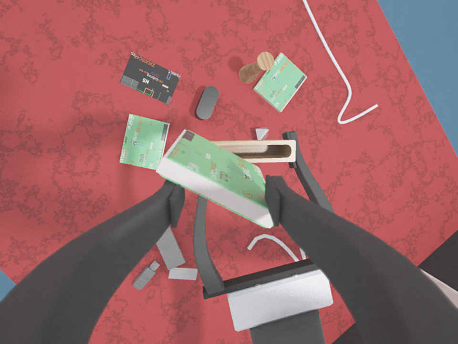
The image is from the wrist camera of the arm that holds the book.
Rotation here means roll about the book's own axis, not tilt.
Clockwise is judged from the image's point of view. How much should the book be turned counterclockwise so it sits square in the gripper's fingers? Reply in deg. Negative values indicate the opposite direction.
29.0

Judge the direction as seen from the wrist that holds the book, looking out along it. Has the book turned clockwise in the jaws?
yes

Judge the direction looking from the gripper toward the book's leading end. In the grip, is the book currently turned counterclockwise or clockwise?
clockwise
